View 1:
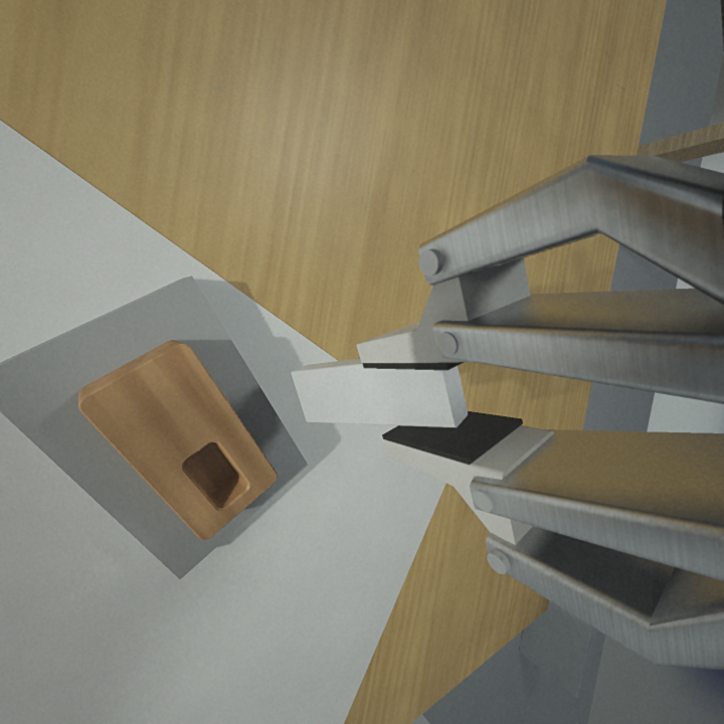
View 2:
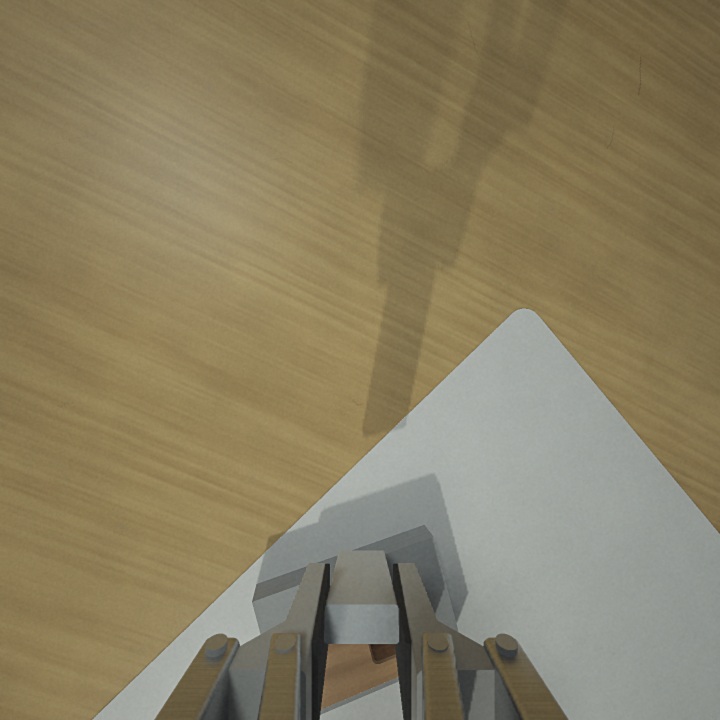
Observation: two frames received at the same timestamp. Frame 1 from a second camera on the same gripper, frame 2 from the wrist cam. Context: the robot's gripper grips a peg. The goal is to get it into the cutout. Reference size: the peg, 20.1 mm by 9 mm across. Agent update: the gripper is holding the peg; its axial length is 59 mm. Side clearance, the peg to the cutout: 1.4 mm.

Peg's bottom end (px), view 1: [307, 393]
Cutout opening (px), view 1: [218, 476]
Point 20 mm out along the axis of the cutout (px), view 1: [239, 503]
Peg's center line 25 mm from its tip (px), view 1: [357, 391]
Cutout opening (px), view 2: [396, 641]
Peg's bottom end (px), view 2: [361, 561]
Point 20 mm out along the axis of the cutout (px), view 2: [409, 680]
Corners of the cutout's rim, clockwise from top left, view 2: [368, 638], [416, 619], [423, 644], [375, 664]
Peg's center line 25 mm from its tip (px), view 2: [361, 581]
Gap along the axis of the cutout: 2.7 mm
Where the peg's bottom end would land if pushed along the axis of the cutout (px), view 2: [360, 558]
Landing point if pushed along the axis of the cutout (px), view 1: [304, 391]

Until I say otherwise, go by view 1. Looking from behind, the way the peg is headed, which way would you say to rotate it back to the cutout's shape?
Counterclockwise.

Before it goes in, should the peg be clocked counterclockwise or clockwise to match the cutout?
counterclockwise

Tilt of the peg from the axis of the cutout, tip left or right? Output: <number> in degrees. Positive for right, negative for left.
-12

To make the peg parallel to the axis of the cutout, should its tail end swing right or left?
Left

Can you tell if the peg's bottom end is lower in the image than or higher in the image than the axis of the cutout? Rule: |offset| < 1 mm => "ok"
Higher

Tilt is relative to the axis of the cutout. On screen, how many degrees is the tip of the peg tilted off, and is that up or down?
11°, down

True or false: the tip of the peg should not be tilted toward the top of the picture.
False

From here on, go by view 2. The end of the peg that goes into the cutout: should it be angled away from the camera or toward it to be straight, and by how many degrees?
Toward the camera, 16°

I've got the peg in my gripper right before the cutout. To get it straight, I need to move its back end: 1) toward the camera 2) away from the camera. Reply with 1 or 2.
2

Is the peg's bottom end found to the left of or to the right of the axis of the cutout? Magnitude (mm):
4.2 mm left

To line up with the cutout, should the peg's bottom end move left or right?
Right
